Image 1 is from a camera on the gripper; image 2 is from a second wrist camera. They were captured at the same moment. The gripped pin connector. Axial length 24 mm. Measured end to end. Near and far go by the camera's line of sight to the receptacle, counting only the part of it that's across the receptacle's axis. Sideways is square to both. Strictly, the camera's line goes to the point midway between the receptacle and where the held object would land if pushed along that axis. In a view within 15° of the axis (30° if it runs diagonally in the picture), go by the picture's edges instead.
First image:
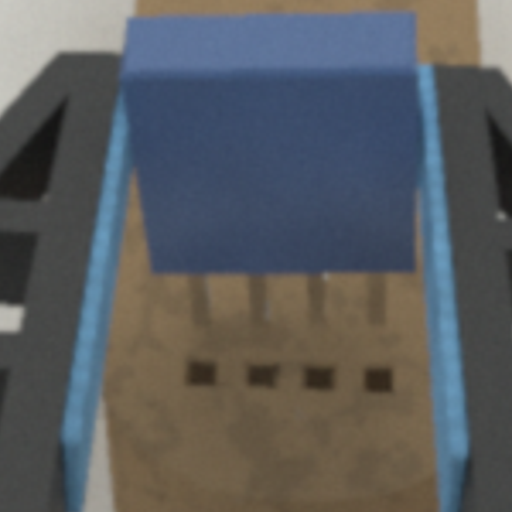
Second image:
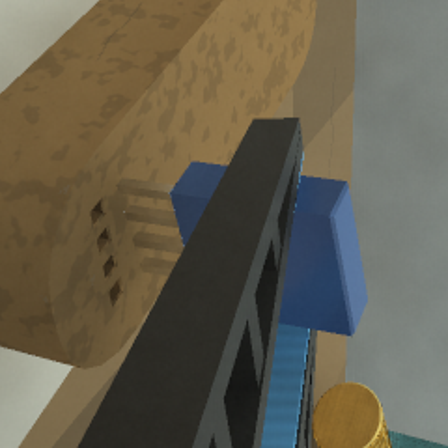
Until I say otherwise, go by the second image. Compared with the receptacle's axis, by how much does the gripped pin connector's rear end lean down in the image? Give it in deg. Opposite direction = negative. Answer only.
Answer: -2.6
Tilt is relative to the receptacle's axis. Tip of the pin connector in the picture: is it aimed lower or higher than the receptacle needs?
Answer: lower
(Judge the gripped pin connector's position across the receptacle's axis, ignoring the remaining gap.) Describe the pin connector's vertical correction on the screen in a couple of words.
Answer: Move it down
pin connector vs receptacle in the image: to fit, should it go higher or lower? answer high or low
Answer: low
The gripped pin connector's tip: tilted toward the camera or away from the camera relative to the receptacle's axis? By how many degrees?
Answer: Away, 3.3 degrees
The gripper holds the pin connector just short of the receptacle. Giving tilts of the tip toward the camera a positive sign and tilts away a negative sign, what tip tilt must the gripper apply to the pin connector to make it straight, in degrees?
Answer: +3.3°
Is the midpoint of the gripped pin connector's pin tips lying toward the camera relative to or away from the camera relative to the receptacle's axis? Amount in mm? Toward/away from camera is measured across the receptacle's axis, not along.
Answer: Away, 2.3 mm
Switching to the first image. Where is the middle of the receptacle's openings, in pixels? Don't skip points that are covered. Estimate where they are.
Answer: [290, 375]
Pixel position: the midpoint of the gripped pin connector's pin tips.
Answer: [289, 319]
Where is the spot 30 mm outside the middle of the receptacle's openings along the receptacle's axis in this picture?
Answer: [309, 14]
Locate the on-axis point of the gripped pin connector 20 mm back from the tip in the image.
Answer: [272, 92]
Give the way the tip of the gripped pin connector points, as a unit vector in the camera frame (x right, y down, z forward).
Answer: [0.05, 0.63, 0.77]
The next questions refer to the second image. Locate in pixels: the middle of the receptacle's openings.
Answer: [107, 253]
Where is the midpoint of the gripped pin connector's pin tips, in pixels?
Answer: [132, 225]
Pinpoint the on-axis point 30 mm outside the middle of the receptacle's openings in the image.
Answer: [398, 319]
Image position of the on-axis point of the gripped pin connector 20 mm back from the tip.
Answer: [314, 254]
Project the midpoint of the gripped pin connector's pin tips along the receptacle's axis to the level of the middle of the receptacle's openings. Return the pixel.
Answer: [127, 224]
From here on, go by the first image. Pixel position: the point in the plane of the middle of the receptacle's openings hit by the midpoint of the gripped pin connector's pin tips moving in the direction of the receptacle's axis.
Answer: [289, 324]
